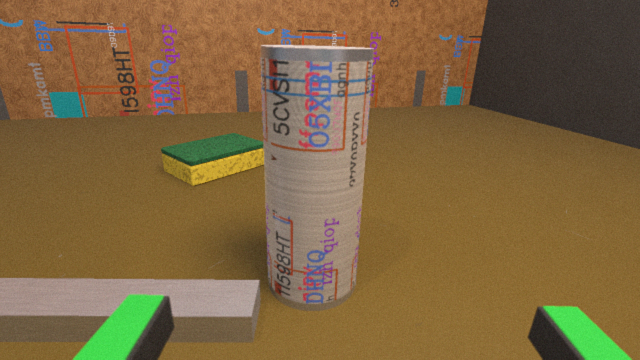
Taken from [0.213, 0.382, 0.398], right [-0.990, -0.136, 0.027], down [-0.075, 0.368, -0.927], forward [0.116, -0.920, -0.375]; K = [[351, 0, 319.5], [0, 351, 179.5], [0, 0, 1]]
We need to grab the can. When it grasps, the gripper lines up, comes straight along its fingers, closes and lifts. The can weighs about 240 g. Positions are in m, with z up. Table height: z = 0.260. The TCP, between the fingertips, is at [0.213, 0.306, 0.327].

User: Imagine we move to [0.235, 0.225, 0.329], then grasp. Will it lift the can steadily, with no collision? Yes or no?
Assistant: No

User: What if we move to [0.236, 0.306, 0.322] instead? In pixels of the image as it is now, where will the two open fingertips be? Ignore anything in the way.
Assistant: [98, 316] and [440, 326]

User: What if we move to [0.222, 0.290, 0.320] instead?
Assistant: [174, 290] and [475, 299]
